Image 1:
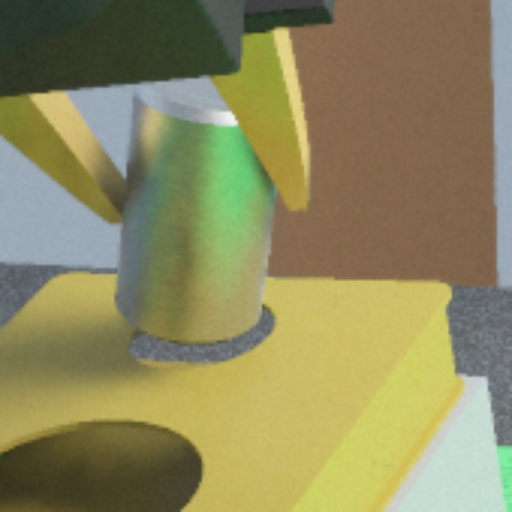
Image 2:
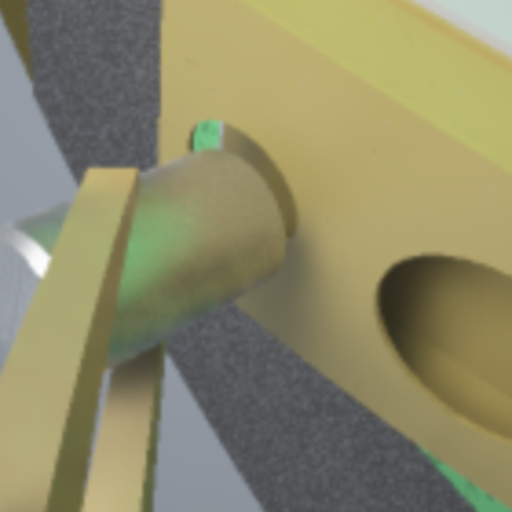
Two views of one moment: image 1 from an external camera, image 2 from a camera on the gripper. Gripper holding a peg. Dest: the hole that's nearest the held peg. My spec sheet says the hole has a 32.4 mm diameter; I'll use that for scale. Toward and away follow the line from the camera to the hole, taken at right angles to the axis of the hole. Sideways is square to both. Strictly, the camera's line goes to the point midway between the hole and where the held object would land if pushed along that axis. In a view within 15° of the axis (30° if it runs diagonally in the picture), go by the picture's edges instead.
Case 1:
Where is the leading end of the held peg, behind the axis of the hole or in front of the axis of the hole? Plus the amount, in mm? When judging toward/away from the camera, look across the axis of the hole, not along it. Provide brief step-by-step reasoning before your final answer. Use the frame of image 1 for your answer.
Image 1: leading end at (186, 312), hole at (201, 332)
Image 2: leading end at (233, 215), hole at (240, 183)
Let g be the gap along the axis, d the offset away from image 1's camera, and s the offset to the right in image 1
s ≈ -2.2 mm
In image 1 it looks 4.9 mm out along the axis: 0.9 g + 0.44 d = 4.9
In image 2 it looks 4.4 mm across the axis (down is positive): -0.56 d - 0.83 s = 4.4
Solving: g = 7.7 mm, d = -4.6 mm
Final answer: In front, 4.6 mm
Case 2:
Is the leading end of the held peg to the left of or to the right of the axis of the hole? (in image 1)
Left
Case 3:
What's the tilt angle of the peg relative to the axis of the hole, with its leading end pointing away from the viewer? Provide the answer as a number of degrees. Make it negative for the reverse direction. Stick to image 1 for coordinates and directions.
6
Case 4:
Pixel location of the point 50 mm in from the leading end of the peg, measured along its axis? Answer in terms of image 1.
(210, 98)
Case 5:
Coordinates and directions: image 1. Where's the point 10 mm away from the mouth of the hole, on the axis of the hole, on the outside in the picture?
(193, 291)
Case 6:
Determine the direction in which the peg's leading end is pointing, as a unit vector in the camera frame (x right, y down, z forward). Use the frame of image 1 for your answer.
[-0.04, 0.81, 0.58]
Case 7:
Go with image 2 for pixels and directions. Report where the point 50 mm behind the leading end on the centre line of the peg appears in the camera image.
(39, 306)
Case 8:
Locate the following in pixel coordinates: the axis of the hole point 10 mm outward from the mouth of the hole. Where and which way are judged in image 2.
(208, 208)
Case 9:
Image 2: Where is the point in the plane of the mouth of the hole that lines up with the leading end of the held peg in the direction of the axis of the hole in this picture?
(258, 195)
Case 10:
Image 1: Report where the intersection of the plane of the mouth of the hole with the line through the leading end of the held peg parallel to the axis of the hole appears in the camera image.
(193, 344)
